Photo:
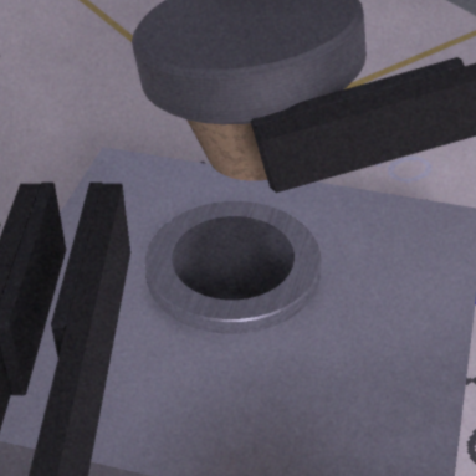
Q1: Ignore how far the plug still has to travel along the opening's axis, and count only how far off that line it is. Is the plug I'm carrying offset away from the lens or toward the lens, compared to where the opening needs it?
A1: It's offset toward the lens.

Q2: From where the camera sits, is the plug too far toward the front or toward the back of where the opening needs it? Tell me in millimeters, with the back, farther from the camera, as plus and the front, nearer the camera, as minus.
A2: -18.9 mm

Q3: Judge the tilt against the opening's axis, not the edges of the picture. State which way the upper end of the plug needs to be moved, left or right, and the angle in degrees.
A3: Right, 8 degrees

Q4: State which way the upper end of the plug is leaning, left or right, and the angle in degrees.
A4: Left, 8 degrees

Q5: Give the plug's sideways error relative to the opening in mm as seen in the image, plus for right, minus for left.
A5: +6.6 mm

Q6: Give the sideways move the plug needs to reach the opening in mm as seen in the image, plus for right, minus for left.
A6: -6.6 mm

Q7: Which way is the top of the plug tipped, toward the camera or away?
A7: away

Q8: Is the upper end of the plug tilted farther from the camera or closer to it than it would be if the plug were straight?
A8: farther
